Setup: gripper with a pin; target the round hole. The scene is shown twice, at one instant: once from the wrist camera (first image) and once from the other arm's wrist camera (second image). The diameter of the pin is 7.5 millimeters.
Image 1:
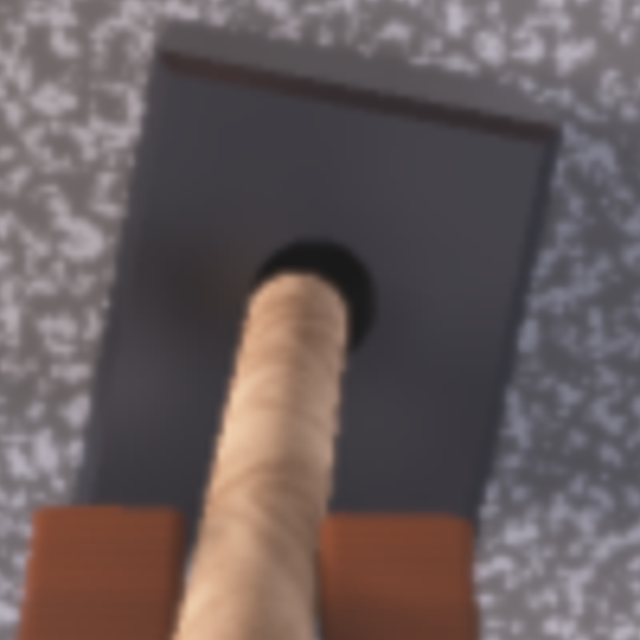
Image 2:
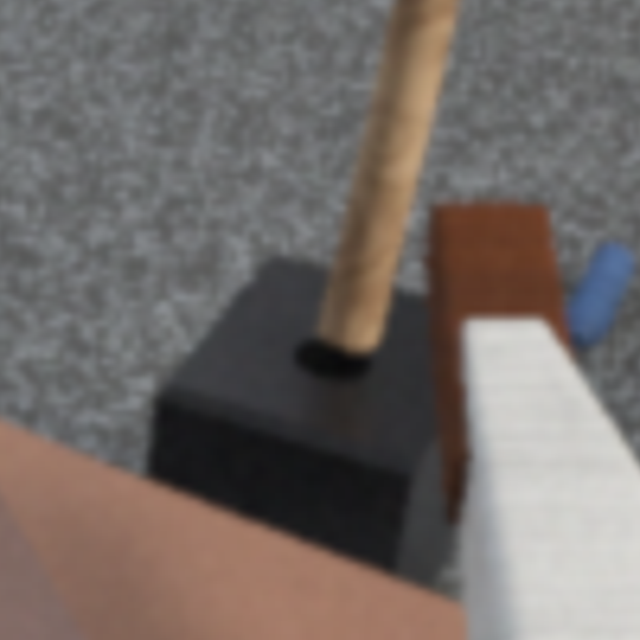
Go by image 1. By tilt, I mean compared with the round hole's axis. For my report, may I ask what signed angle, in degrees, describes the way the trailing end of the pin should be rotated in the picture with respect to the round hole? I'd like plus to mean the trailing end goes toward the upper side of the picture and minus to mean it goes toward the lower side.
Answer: +7°
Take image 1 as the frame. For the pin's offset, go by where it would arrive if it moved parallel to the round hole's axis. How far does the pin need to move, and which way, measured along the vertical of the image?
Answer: 1.0 mm toward the top
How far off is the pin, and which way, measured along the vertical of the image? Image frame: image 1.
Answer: 1.0 mm toward the bottom
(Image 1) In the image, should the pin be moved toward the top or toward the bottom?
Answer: Top
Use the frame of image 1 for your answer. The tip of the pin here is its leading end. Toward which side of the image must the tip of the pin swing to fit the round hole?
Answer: Left
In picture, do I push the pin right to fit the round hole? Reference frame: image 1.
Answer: Yes
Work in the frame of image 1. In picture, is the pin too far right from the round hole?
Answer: No
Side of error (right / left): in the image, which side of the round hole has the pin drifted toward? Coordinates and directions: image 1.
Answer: Left
